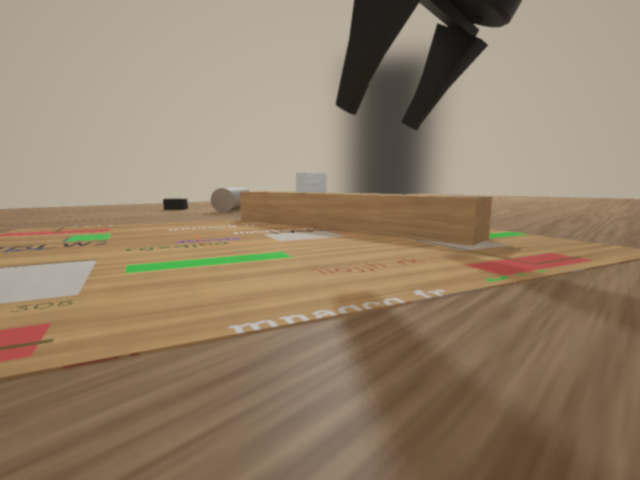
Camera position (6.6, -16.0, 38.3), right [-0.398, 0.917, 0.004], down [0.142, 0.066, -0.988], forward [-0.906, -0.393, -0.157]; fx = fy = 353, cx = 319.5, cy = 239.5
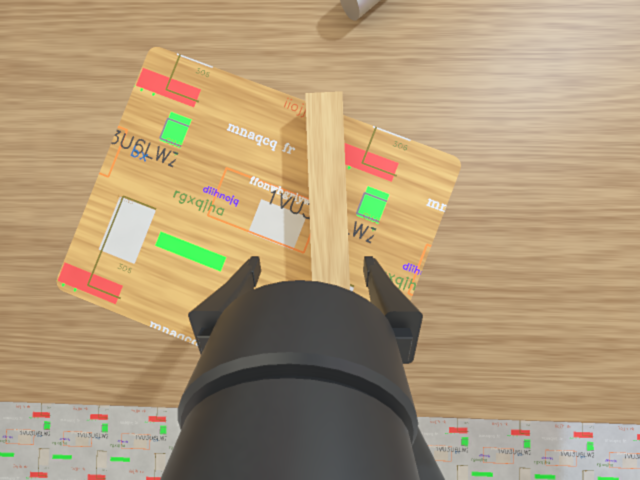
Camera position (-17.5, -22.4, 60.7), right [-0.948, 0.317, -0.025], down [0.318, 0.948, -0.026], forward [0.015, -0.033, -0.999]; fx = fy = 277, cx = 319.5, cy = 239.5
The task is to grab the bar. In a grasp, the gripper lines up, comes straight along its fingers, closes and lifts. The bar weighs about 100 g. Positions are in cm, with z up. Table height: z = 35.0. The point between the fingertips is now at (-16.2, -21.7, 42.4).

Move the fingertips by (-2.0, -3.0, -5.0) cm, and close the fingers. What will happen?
It's held firmly, and lifts cleanly.
